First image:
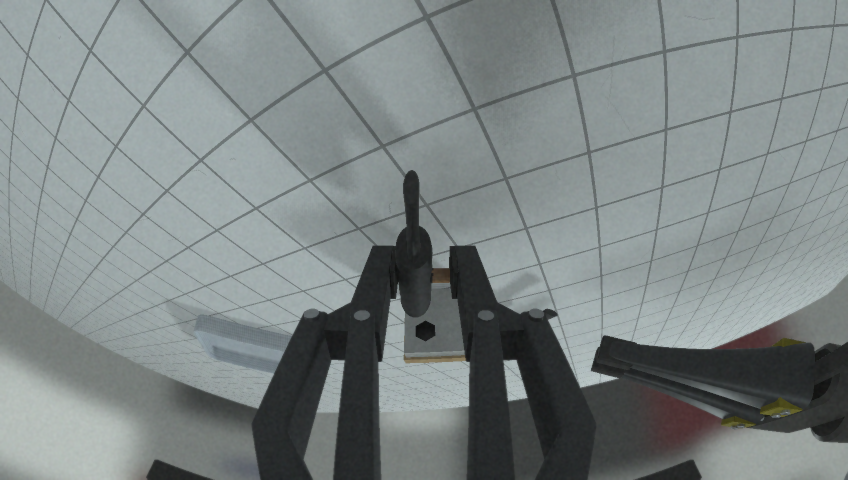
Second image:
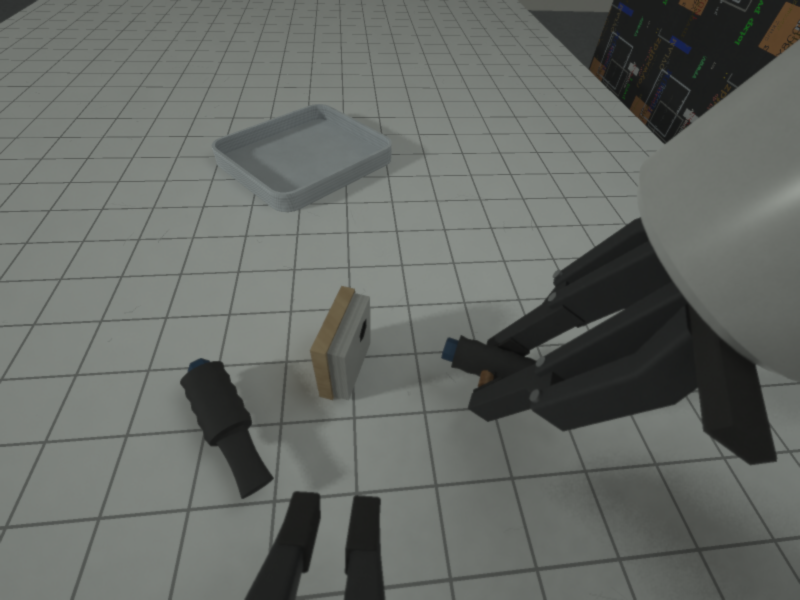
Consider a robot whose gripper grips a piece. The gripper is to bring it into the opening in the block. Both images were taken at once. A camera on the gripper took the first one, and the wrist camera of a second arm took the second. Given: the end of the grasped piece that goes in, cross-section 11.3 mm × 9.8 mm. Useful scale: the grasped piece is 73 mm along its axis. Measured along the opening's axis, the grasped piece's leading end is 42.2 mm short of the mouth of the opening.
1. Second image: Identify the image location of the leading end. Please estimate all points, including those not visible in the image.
(444, 347)
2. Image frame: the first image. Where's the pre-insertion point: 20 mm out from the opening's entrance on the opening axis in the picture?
(421, 317)
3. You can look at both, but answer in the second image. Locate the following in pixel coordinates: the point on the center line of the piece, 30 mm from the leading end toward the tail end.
(503, 367)
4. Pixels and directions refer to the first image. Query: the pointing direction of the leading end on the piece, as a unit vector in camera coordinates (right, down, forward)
[0.00, 0.60, 0.80]
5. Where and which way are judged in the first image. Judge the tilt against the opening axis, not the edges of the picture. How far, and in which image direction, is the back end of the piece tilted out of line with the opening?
6° to the right
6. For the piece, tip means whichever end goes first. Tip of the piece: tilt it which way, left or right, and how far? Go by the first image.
6° to the right
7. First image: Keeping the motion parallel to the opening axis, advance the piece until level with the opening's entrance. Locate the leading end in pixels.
(425, 334)
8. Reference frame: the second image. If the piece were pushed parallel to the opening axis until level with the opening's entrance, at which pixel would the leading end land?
(363, 328)
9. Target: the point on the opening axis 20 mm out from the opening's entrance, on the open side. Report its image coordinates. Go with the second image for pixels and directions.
(400, 339)
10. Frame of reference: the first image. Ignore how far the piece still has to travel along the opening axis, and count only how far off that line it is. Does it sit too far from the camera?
No.
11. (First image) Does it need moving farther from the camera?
Yes.
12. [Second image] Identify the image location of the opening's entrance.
(363, 330)
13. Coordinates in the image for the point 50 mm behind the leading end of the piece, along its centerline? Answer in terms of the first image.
(413, 235)
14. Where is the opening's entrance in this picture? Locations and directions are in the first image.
(425, 330)
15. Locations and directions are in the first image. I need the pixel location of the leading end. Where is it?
(415, 301)
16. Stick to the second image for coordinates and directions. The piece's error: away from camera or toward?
Toward the camera.
